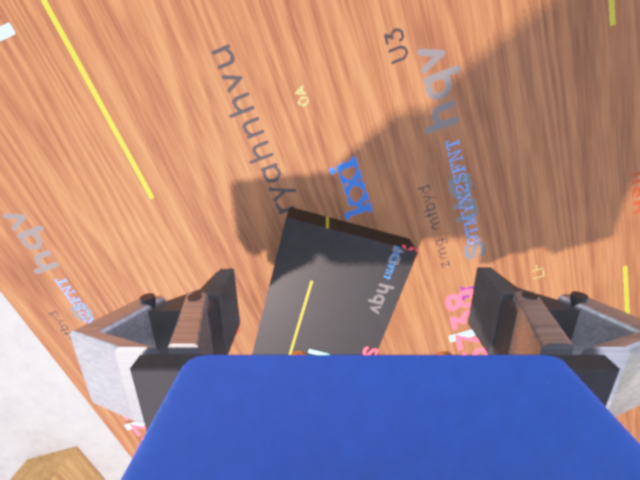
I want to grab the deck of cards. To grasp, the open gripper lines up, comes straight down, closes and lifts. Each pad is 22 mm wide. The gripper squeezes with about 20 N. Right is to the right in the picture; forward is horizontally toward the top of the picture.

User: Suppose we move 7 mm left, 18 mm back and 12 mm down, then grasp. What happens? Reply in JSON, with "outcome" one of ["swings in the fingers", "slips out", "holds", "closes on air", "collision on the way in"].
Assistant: {"outcome": "closes on air"}

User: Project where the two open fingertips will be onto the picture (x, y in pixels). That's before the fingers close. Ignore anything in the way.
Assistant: [232, 319] and [438, 319]
